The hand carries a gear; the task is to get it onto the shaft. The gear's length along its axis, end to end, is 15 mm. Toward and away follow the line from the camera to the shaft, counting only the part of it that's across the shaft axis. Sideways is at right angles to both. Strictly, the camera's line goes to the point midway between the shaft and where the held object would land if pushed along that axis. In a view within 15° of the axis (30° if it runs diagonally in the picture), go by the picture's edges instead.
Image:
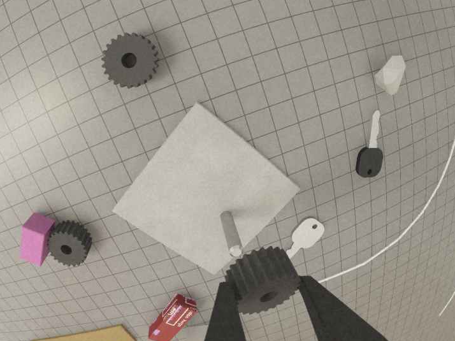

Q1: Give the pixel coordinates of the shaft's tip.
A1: (236, 252)

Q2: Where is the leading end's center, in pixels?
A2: (256, 268)

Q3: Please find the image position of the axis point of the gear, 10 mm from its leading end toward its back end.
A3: (264, 287)

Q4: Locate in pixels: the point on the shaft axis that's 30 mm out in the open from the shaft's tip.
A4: (248, 293)

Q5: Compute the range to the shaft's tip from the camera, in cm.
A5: 15.2 cm

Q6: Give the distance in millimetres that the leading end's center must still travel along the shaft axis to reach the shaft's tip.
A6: 25.2 mm

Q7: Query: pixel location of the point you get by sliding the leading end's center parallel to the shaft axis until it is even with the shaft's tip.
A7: (245, 236)

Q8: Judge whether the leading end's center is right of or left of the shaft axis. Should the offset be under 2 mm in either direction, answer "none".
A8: Right

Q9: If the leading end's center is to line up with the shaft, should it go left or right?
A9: Left

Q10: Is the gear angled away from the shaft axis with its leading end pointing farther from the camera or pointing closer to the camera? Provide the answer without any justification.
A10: Closer

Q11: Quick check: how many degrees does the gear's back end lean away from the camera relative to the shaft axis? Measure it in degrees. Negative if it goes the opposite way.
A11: 17

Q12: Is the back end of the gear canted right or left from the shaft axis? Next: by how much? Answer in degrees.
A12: Right, 5°

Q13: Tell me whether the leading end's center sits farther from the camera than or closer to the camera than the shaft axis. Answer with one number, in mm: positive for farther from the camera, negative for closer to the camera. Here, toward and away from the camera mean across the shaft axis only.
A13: -8.4

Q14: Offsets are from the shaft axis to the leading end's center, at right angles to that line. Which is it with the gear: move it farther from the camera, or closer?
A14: Move it farther from the camera, 8.4 mm.
